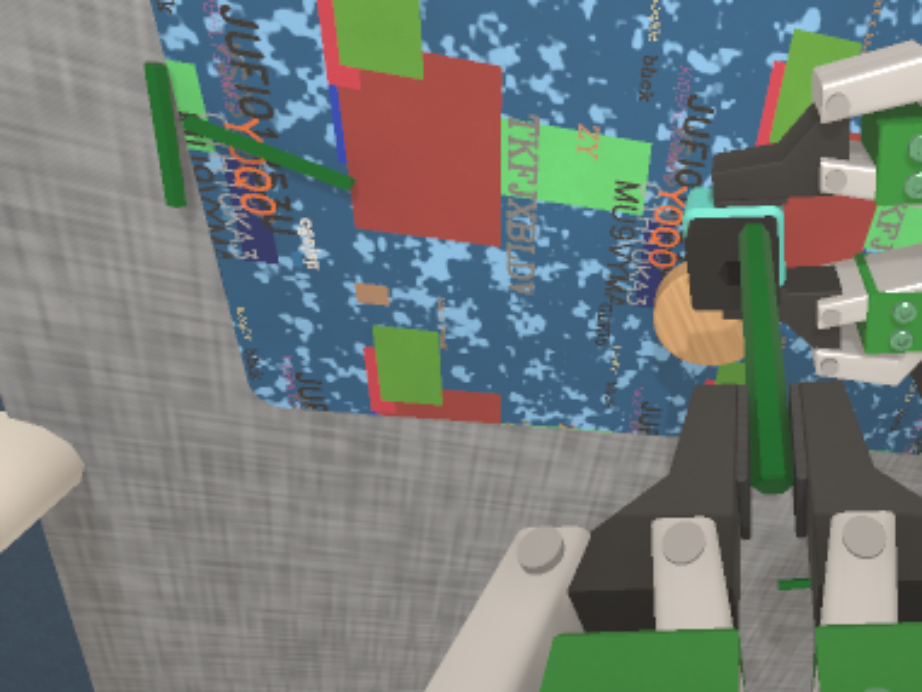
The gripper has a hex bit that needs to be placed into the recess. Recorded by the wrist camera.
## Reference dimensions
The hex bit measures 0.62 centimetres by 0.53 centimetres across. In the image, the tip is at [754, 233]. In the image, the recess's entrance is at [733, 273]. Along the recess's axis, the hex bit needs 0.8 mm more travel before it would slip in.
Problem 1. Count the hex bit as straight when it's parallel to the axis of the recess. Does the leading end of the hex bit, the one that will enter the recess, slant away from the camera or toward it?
toward
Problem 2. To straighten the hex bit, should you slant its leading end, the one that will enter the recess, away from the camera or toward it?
away
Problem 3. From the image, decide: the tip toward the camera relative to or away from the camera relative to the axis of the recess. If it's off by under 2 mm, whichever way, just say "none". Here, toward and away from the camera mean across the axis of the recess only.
Toward
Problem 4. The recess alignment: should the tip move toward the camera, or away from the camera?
Away
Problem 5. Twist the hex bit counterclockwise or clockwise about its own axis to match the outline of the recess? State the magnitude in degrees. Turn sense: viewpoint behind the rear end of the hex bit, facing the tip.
0 deg
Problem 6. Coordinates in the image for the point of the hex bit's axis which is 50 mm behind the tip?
[772, 468]
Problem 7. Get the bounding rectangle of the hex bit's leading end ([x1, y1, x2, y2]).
[739, 222, 768, 243]
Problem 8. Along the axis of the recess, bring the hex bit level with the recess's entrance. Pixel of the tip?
[754, 231]
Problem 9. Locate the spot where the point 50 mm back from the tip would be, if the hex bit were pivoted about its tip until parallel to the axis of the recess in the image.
[754, 410]
